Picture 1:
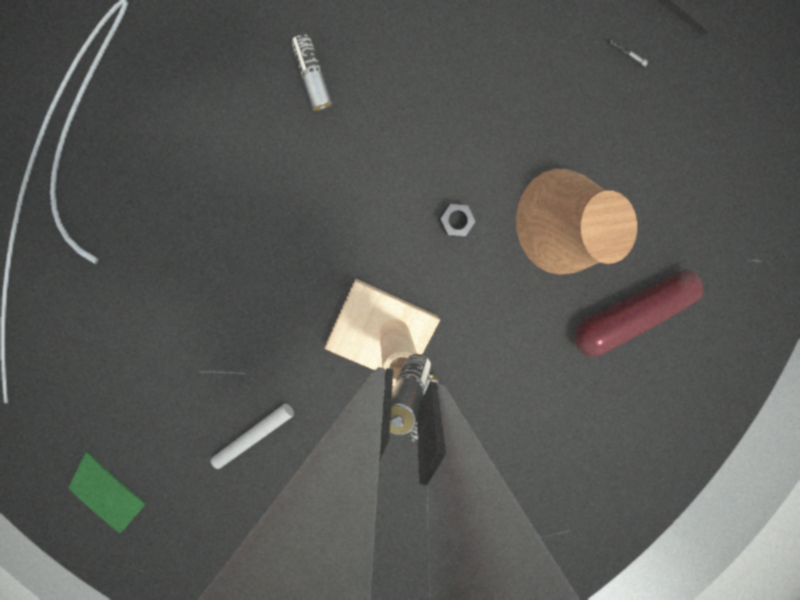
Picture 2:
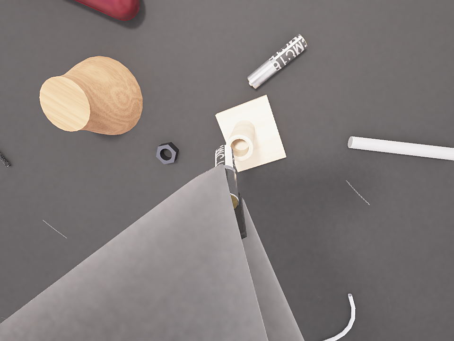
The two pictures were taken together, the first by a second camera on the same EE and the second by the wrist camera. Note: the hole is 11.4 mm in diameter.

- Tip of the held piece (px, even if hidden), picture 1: (417, 365)
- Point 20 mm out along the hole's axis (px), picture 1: (406, 392)

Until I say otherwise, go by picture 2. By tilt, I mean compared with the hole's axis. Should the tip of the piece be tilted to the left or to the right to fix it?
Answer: The tip should be tilted to the right.
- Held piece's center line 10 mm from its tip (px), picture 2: (225, 161)
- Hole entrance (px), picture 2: (239, 148)

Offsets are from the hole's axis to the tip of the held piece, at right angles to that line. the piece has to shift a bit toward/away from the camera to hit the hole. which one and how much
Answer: toward, 3.0 mm
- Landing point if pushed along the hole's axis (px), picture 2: (226, 148)
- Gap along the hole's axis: 8.1 mm
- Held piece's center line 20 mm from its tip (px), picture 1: (410, 386)

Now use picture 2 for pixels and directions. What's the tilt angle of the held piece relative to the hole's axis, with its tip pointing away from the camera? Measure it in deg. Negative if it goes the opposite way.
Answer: -8.0

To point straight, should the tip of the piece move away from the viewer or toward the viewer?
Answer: away
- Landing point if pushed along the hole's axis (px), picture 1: (415, 357)
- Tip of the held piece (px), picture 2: (224, 152)
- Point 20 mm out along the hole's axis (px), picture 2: (236, 159)
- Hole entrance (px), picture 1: (402, 370)
